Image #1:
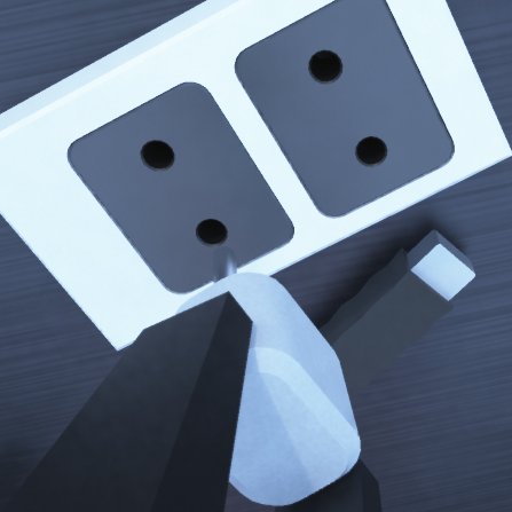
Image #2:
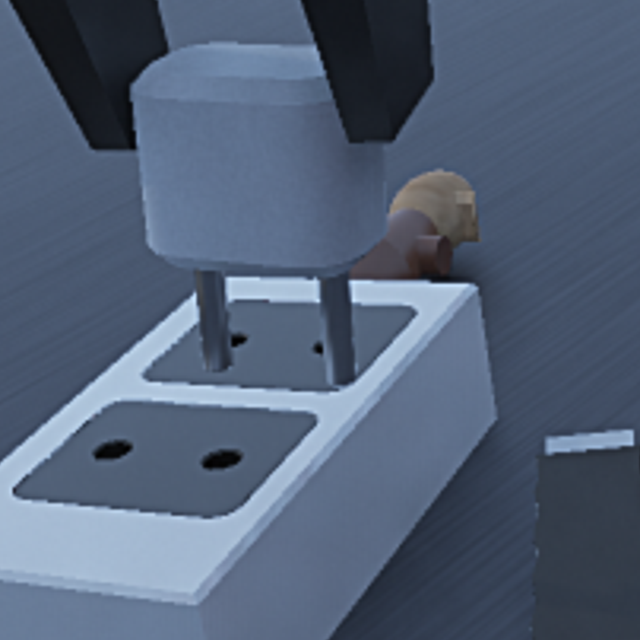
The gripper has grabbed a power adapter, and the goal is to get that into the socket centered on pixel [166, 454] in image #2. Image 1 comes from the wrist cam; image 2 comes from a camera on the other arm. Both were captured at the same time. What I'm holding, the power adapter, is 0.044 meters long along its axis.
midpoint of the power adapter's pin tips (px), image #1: (251, 289)
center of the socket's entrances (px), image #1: (185, 195)
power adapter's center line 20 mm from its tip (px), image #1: (259, 348)
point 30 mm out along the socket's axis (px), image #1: (163, 267)
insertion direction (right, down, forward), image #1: [-0.11, -0.49, 0.87]
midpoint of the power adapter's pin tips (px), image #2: (278, 375)
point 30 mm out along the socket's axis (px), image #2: (120, 266)
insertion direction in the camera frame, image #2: [0.18, 0.86, 0.47]
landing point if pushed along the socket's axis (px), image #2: (294, 449)
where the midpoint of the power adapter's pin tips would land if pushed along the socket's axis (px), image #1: (254, 260)
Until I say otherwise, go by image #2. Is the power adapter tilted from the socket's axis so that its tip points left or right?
left
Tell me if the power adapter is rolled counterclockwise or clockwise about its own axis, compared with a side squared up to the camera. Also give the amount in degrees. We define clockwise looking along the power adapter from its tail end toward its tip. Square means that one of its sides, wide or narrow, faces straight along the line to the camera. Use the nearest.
27° clockwise
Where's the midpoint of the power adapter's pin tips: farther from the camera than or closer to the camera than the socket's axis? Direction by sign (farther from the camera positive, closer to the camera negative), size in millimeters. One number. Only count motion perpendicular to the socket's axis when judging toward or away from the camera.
-7.5
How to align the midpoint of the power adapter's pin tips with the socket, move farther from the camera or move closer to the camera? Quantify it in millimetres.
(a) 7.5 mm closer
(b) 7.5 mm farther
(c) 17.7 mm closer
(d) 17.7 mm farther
b
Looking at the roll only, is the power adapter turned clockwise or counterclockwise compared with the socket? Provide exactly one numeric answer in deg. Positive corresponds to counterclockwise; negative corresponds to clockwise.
3
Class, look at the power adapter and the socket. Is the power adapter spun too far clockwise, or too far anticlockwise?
anticlockwise
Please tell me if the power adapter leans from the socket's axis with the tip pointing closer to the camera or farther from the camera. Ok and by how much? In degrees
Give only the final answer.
1° closer
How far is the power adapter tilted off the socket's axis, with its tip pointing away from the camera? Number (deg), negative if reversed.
-1
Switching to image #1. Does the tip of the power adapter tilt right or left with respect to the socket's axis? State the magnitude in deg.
7° left
